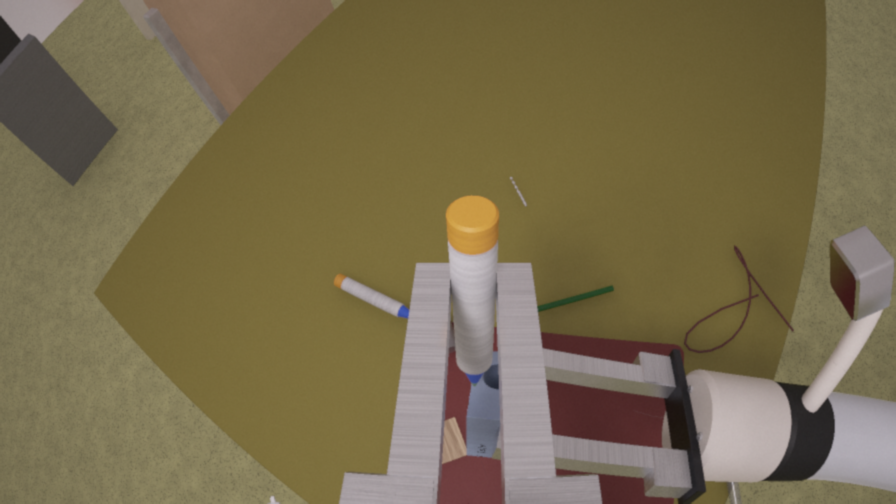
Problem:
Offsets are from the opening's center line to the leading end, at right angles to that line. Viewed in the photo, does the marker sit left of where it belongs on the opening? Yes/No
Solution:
Yes

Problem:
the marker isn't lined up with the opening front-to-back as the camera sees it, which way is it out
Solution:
forward, toward the camera

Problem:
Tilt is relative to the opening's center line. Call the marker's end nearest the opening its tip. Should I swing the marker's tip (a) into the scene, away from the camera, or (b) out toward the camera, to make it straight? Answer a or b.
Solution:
b

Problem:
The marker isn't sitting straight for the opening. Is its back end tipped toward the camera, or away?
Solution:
Toward

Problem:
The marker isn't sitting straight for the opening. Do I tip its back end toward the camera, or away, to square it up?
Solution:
Away
